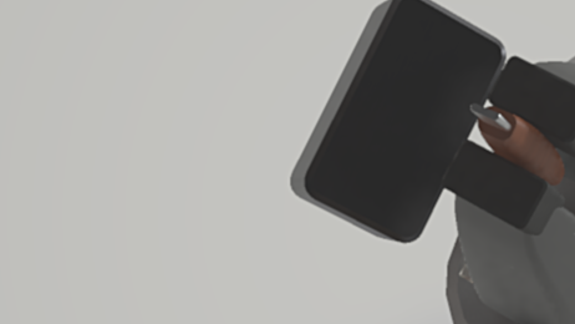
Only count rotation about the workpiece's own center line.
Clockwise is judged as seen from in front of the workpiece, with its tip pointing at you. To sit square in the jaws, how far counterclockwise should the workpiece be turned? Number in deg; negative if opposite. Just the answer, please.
-4
